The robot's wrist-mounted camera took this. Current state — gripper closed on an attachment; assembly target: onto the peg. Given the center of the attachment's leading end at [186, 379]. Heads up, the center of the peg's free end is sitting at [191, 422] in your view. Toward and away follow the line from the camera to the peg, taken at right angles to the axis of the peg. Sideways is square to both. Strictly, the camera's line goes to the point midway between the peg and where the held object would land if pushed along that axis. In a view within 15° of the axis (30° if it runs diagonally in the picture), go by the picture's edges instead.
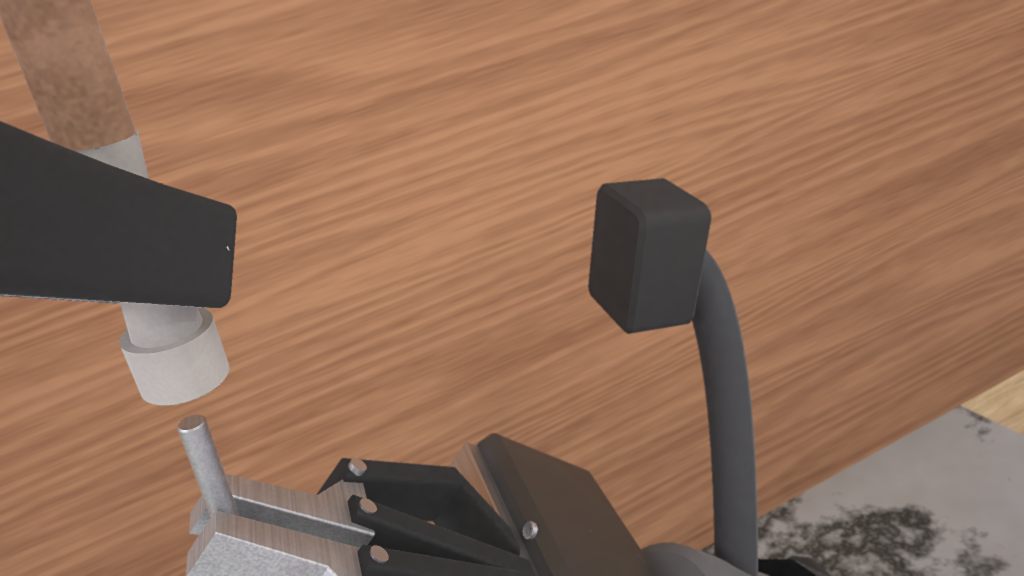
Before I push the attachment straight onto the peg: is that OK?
Not yet. Move the attachment 0.16 cm left. Then guide it straight on.

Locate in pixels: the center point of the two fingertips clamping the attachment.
[178, 255]

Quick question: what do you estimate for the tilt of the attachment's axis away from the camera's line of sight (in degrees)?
60

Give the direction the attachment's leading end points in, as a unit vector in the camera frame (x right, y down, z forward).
[0.08, 0.87, 0.48]

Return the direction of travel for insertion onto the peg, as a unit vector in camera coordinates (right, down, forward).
[0.06, 0.88, 0.48]

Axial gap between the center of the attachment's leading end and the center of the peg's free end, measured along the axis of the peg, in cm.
0.91 cm

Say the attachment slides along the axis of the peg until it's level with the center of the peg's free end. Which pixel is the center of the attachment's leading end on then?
[200, 419]
